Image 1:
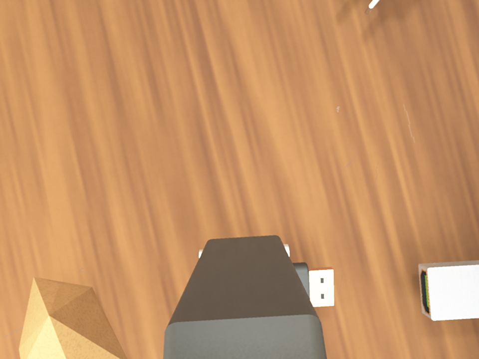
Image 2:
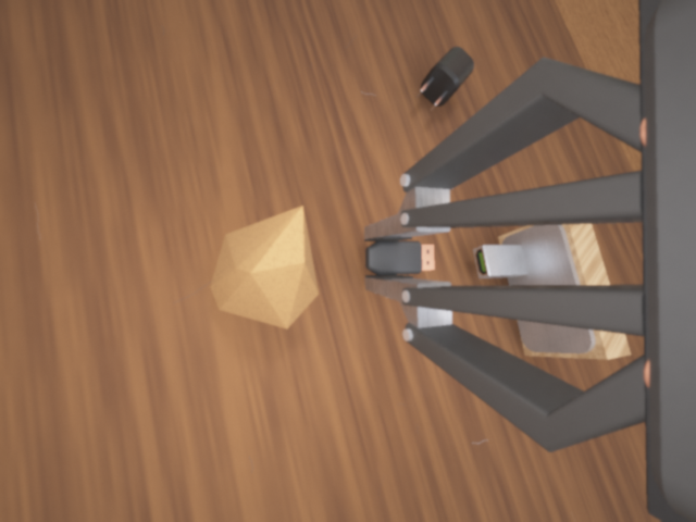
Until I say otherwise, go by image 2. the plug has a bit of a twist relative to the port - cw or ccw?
cw
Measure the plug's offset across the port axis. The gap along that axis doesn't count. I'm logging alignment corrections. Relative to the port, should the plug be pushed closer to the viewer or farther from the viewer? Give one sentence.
It should be pushed closer to the viewer.
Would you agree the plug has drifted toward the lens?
No
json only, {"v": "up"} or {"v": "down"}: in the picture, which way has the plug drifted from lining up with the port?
{"v": "up"}
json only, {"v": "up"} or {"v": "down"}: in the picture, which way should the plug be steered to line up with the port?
{"v": "down"}
